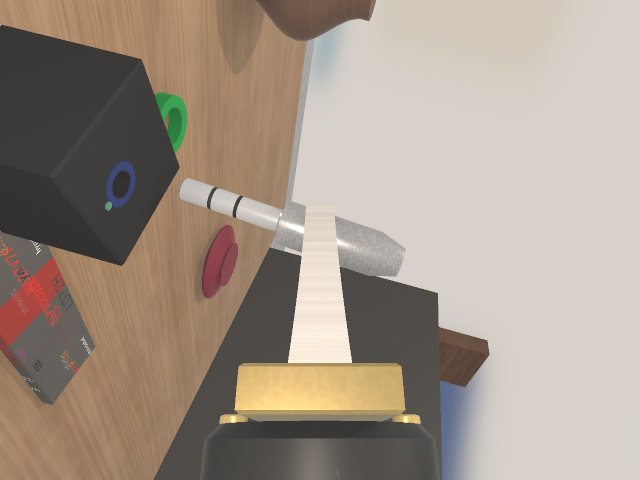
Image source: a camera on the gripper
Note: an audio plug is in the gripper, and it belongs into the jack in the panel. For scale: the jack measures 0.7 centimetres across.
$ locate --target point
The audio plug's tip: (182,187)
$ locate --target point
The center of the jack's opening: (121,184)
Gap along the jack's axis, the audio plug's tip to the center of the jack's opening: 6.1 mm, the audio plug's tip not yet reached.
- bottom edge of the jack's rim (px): (117,198)
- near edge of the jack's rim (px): (112,182)
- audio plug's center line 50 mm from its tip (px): (352,245)
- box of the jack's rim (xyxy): [112, 170, 130, 199]
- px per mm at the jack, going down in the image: 4.3
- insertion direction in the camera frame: [-0.96, -0.26, 0.06]
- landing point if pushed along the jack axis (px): (161,182)
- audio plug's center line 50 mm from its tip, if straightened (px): (355,233)

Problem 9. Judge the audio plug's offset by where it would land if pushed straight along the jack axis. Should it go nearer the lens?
Yes

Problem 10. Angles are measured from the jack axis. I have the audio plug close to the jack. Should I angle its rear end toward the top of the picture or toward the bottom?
Top

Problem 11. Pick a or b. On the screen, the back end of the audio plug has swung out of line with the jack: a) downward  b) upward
a

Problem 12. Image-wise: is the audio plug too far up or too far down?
Too far up

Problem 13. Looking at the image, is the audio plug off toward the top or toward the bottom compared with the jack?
It's off toward the top of the image.
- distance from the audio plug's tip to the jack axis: 18.9 mm
